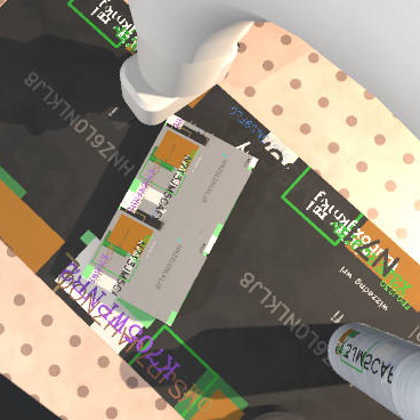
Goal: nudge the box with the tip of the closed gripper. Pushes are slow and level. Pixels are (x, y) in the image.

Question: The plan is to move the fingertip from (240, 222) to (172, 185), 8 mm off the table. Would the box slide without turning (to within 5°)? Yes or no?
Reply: No
